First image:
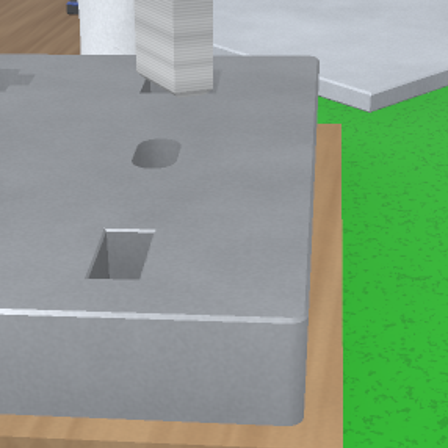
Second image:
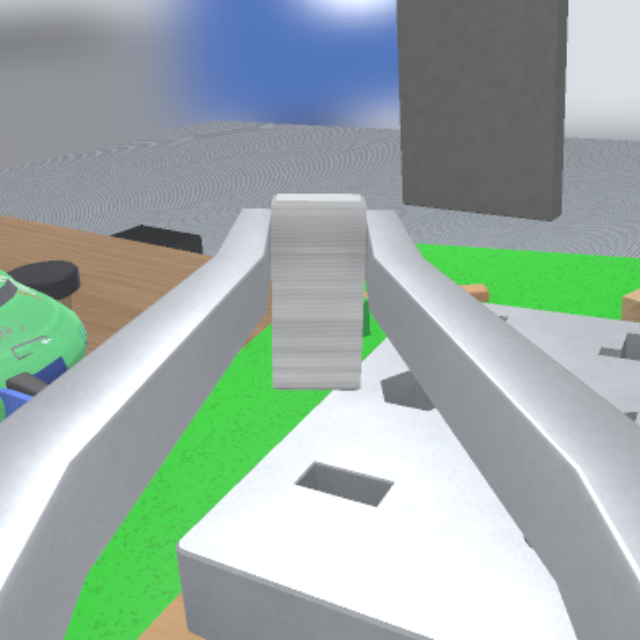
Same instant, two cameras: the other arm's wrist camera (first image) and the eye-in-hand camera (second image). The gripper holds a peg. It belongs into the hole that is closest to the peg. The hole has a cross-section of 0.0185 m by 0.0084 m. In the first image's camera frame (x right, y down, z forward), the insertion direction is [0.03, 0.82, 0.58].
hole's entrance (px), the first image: [121, 253]
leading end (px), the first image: [173, 86]
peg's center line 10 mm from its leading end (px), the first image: [172, 17]
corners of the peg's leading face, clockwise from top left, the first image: [144, 78], [169, 75], [204, 94], [178, 97]
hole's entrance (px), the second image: [343, 483]
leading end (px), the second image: [316, 384]
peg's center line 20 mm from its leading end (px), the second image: [317, 286]
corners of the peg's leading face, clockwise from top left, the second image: [278, 378], [353, 379], [355, 390], [277, 389]
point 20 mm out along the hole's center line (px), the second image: [338, 398]
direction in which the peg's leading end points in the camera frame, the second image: [0.00, 0.94, 0.34]
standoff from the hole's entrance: 2.8 cm
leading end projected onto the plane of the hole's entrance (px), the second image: [325, 509]
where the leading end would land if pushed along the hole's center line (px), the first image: [178, 252]

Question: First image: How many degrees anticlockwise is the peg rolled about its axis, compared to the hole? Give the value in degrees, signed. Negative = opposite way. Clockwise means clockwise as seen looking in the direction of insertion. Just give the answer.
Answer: +28.6

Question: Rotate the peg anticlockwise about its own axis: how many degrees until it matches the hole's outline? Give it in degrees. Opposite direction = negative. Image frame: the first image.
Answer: -28.6

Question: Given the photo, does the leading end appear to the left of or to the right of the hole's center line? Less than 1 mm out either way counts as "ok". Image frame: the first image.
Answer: right

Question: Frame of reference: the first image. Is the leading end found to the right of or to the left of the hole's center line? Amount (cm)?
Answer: right, 0.9 cm

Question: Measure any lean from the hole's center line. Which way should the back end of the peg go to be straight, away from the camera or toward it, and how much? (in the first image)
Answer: Toward the camera, 4.8 degrees.

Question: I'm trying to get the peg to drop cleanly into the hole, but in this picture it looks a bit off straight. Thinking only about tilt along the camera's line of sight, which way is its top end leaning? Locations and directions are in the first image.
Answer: Away from the camera

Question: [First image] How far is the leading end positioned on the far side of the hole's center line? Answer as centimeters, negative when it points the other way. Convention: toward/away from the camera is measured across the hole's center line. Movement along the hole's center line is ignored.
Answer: -0.1

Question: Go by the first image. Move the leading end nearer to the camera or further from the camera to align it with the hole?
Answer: further
